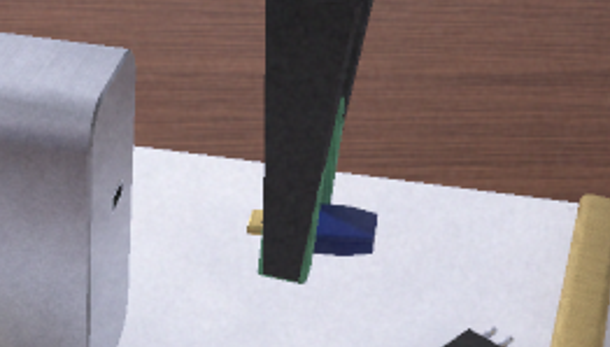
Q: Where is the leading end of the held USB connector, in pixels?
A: (249, 221)
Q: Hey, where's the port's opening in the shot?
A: (117, 196)
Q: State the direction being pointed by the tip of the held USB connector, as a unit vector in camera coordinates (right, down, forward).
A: [-0.97, -0.11, 0.20]
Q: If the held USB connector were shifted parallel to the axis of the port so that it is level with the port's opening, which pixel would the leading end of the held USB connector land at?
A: (116, 201)
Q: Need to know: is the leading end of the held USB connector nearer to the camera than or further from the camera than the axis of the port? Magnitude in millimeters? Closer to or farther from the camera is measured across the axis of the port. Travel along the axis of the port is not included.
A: Unclear from this view: probably between 10.0 mm nearer and 1.0 mm further. A closer look or another angle would help.
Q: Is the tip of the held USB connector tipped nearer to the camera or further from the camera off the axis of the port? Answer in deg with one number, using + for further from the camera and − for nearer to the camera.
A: 3
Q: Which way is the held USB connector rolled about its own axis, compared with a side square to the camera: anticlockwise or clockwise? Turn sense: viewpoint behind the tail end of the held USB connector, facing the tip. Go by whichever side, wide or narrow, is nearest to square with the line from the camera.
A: anticlockwise
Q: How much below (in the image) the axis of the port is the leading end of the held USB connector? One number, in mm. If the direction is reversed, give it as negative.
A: 1.1
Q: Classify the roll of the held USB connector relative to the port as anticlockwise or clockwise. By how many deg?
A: Hard to tell from this view: somewhere between 25° clockwise and 4° anticlockwise. A closer look or another angle would help.
